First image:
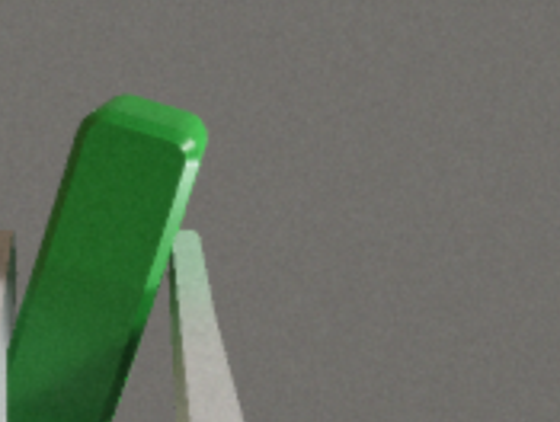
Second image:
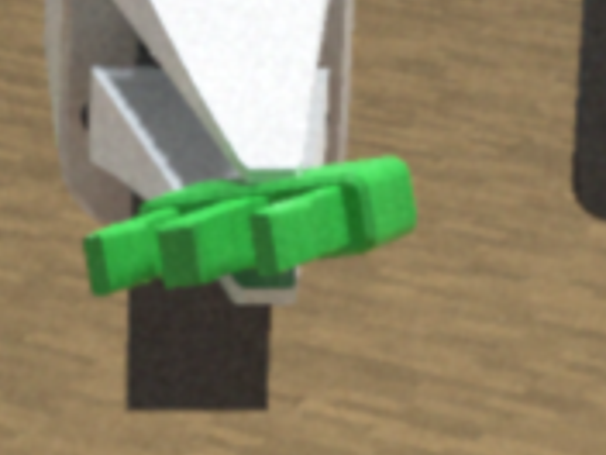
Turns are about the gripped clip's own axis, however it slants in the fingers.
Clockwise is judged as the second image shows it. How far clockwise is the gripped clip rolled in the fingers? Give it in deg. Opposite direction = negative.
-17
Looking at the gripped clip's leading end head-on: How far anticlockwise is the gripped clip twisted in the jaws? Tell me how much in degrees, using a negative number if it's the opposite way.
17
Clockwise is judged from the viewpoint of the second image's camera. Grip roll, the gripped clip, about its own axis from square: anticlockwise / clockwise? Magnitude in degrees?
17° anticlockwise
